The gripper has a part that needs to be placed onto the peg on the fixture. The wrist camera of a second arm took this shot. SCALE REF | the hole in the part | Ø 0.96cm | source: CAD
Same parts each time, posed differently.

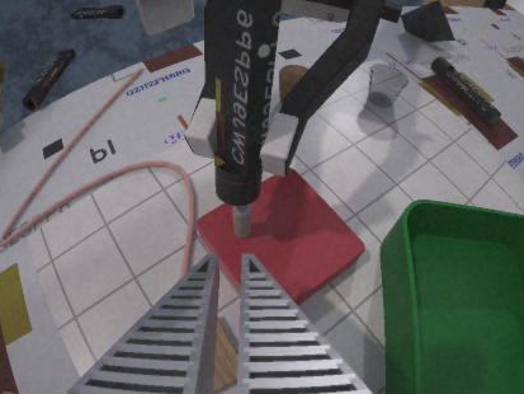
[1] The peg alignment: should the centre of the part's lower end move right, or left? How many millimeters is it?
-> 1 mm right
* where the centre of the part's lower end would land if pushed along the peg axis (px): (238, 206)
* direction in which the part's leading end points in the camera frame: [-0.07, 0.58, 0.81]

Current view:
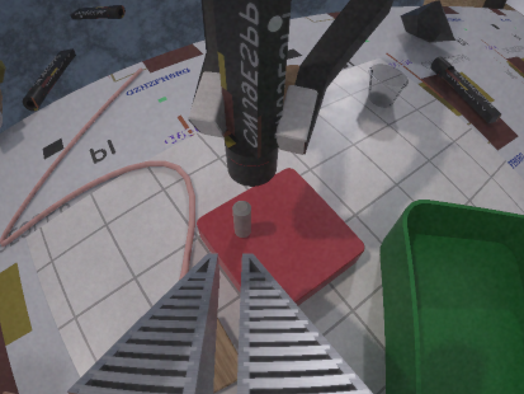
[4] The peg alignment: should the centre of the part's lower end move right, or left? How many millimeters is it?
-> 5 mm left
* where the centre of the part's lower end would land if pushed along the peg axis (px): (252, 206)
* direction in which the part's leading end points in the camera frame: [-0.01, 0.40, 0.91]

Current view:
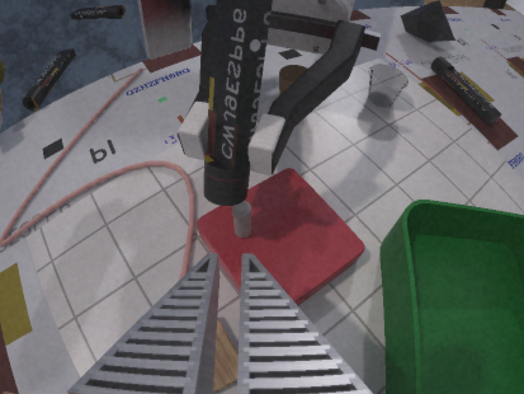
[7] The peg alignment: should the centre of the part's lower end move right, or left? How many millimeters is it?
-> 7 mm right
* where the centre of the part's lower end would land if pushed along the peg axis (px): (226, 206)
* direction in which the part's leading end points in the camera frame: [-0.12, 0.73, 0.68]

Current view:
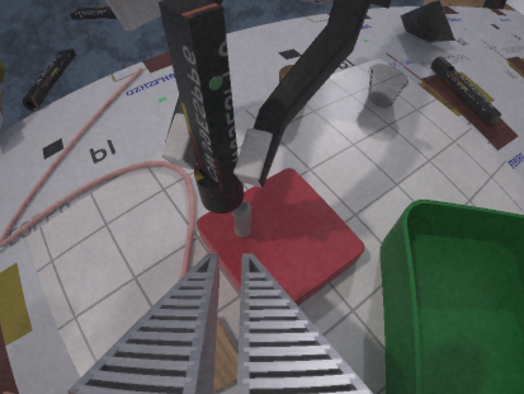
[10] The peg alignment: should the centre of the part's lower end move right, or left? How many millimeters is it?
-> 8 mm right
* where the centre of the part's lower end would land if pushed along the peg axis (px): (223, 205)
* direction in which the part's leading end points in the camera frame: [0.02, 0.45, 0.89]

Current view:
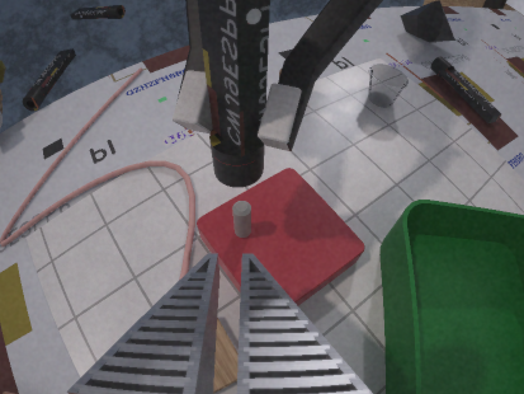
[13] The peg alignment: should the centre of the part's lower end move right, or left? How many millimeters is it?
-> 0 mm
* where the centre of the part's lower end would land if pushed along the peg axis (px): (240, 208)
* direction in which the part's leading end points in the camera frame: [-0.01, 0.46, 0.89]

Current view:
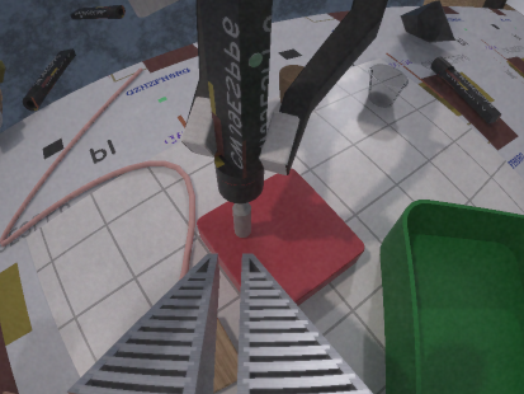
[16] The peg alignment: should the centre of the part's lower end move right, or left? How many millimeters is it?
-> 0 mm
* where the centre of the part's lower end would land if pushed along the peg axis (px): (241, 206)
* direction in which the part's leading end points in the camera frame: [-0.02, 0.44, 0.90]

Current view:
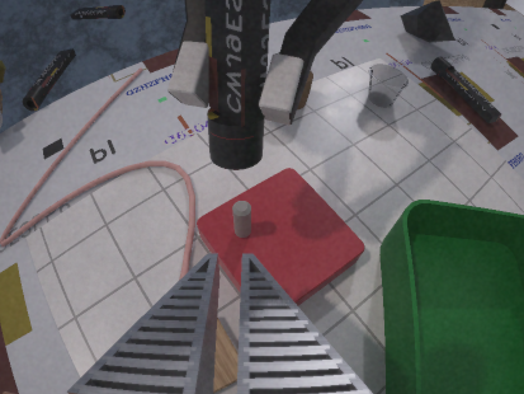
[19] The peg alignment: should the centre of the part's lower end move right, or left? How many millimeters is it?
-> 1 mm right
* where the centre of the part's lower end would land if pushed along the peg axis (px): (239, 209)
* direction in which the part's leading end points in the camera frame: [-0.03, 0.64, 0.77]

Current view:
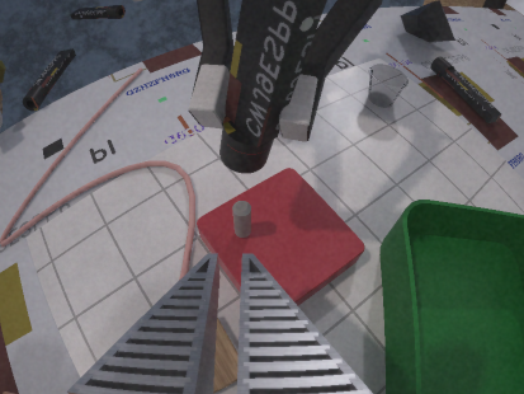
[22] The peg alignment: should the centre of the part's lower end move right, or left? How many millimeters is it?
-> 2 mm left
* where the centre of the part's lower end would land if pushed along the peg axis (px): (244, 196)
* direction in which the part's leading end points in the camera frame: [-0.17, 0.36, 0.92]
